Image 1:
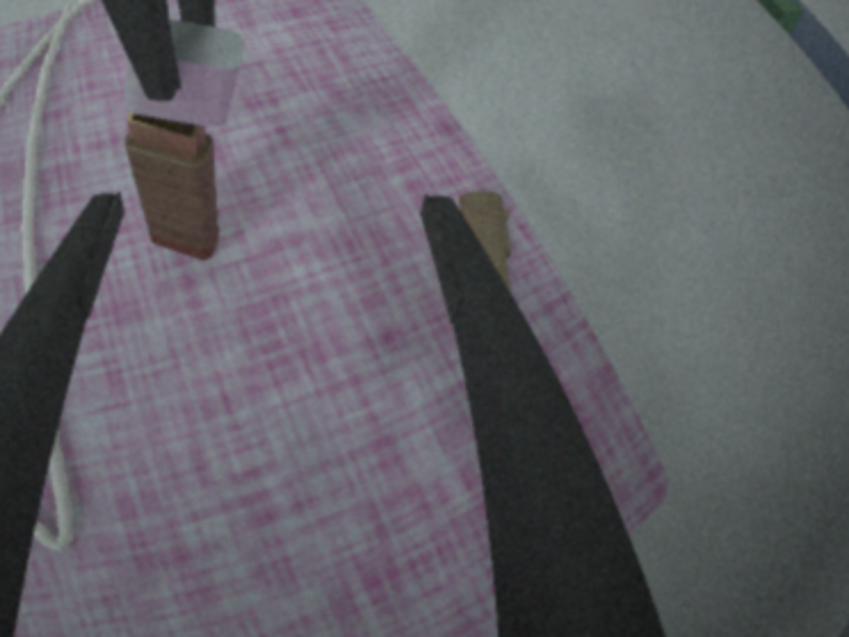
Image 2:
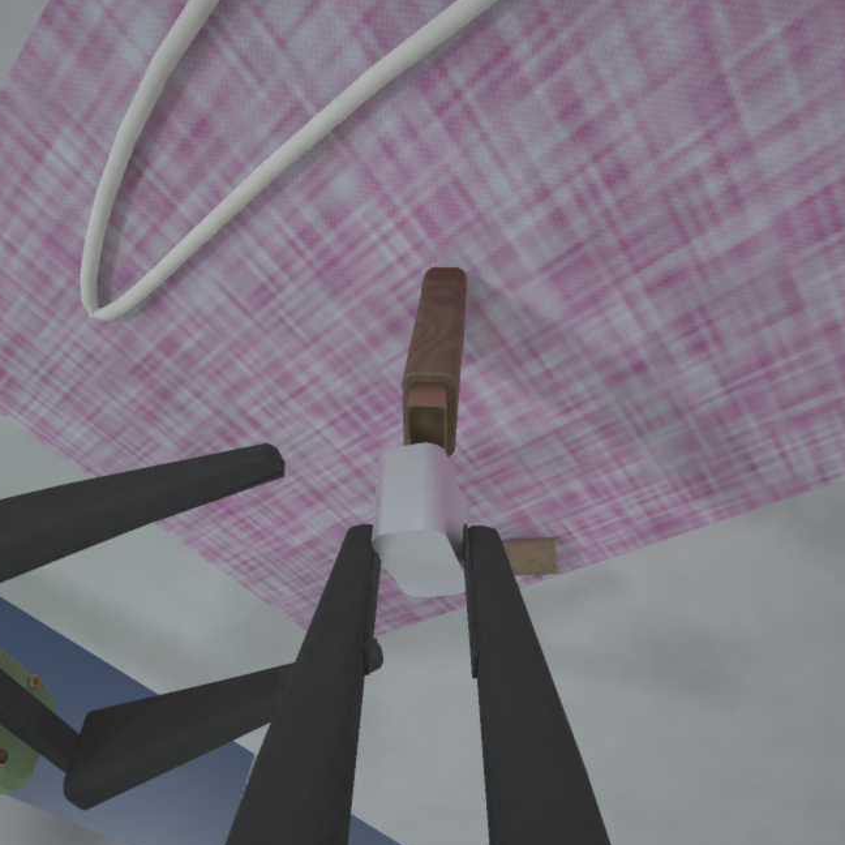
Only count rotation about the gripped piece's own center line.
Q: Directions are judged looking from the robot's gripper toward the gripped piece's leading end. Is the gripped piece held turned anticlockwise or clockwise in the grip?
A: anticlockwise

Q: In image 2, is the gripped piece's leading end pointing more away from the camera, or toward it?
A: away
